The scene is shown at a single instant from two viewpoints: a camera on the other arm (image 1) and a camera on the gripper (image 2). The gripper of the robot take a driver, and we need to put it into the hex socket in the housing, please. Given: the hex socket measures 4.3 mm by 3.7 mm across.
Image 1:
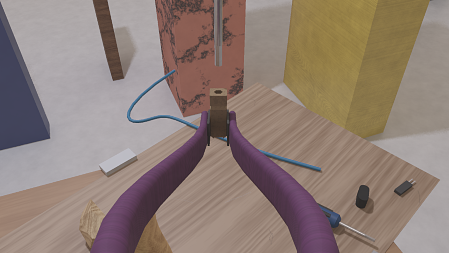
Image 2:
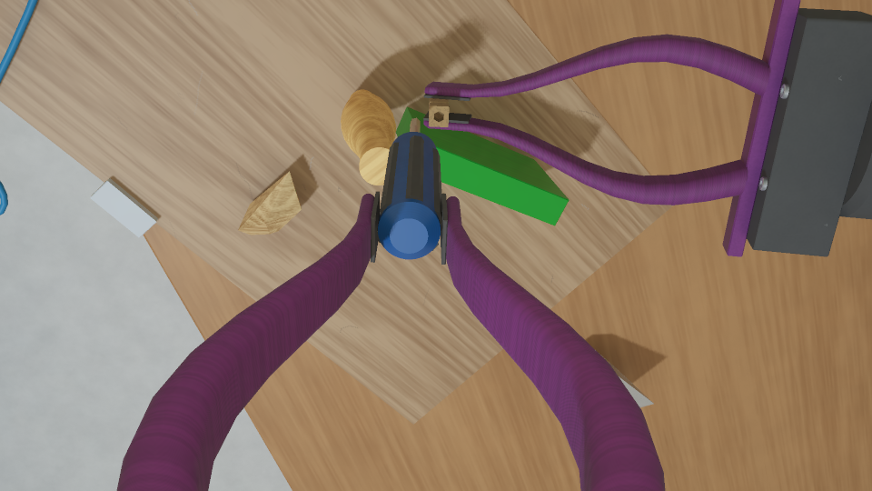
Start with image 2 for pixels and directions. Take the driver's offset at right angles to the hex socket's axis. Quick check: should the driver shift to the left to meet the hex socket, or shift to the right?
It should shift to the right.
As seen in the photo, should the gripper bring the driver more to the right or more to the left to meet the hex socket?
It should bring it more to the right.
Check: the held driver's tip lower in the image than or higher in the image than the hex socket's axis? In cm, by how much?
higher, 0.04 cm
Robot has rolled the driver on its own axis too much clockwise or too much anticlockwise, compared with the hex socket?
clockwise
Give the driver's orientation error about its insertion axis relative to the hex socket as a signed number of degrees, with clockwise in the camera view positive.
15.6°
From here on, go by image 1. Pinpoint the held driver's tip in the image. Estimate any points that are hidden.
(218, 65)
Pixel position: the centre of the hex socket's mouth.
(218, 91)
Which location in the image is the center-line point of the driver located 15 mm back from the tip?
(218, 33)
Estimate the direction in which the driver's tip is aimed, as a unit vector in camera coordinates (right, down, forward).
[0.00, 0.85, 0.53]
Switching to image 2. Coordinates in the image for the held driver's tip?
(415, 122)
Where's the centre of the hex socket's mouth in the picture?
(438, 116)
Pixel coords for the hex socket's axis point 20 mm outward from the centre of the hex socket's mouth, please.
(439, 131)
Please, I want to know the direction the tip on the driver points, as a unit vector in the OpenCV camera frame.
[-0.01, -0.41, 0.91]
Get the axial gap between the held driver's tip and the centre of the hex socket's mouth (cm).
0.94 cm
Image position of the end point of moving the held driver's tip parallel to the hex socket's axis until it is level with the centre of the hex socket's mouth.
(415, 115)
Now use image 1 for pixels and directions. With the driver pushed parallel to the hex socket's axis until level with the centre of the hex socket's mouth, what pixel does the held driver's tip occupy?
(218, 83)
